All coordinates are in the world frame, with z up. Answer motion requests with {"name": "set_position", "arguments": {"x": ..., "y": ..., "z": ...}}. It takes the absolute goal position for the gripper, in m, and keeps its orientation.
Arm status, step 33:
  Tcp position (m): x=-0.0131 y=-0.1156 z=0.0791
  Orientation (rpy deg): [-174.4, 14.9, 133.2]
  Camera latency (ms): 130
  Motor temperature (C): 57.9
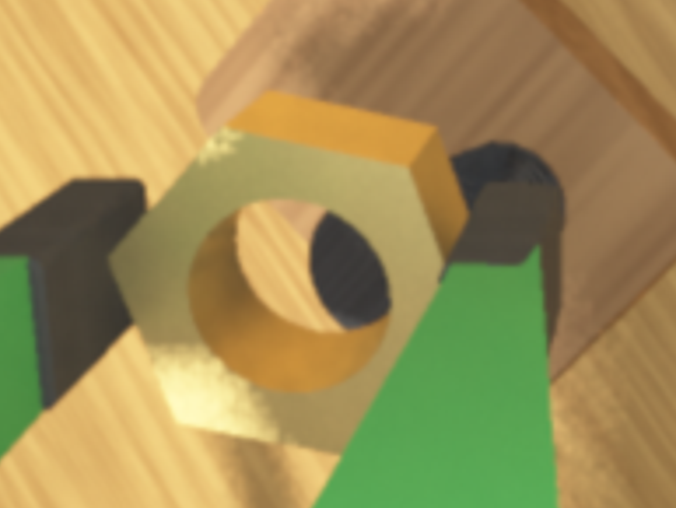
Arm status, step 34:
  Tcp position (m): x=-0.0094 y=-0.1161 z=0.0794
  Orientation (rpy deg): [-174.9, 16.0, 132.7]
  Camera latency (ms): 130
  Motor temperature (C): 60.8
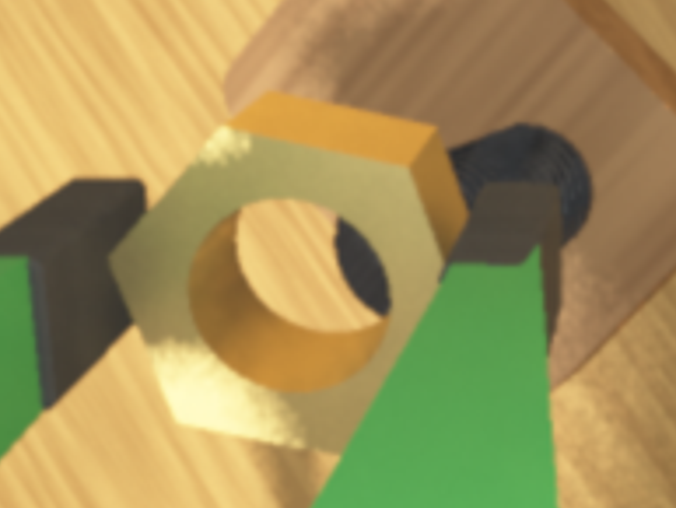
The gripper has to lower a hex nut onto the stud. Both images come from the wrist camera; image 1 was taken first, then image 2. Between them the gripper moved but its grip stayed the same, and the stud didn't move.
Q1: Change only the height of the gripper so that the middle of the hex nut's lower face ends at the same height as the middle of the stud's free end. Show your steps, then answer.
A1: Now at x=-0.0094 y=-0.1161 z=0.0794
Move by x=0.0000 y=0.0000 z=-0.0171
x: -0.0094 + 0.0000 = -0.0094
y: -0.1161 + 0.0000 = -0.1161
z: 0.0794 - 0.0171 = 0.0623
Final answer: {"name": "set_position", "arguments": {"x": -0.0094, "y": -0.1161, "z": 0.0623}}
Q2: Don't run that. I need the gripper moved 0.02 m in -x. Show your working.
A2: Now at x=-0.0094 y=-0.1161 z=0.0794
Move by x=-0.0200 y=0.0000 z=0.0000
x: -0.0094 - 0.0200 = -0.0294
y: -0.1161 + 0.0000 = -0.1161
z: 0.0794 + 0.0000 = 0.0794
Final answer: {"name": "set_position", "arguments": {"x": -0.0294, "y": -0.1161, "z": 0.0794}}
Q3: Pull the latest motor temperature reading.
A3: 60.8 C
